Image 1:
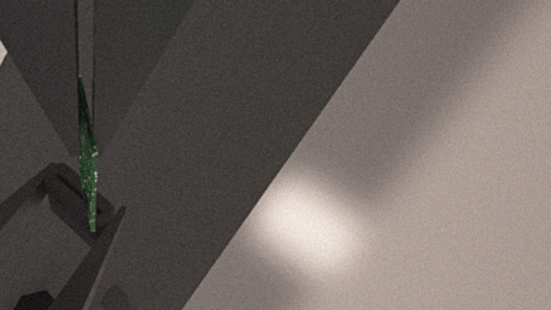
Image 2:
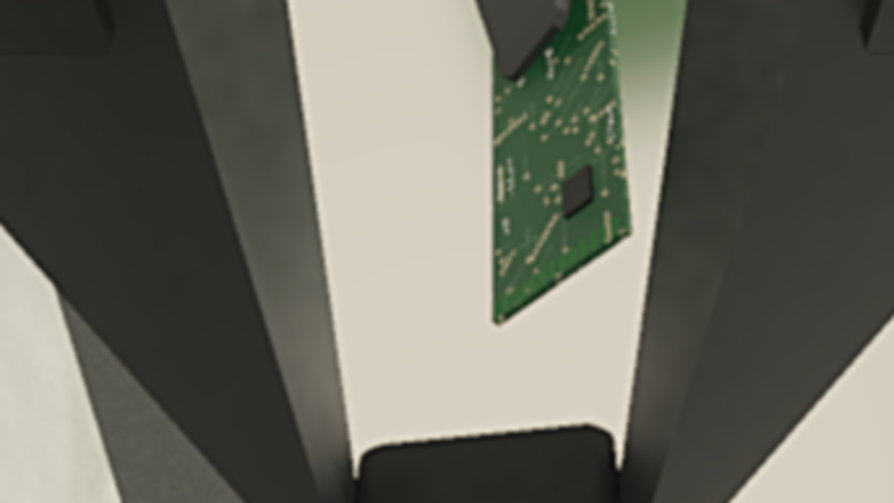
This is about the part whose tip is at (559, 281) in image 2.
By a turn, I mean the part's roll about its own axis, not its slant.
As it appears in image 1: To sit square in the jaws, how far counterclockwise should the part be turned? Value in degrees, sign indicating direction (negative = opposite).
-10

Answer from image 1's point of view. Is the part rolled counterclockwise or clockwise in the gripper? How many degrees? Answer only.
Counterclockwise, 10 degrees

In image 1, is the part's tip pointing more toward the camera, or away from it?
Away

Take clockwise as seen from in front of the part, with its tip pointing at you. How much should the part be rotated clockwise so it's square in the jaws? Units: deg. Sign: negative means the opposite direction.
-10
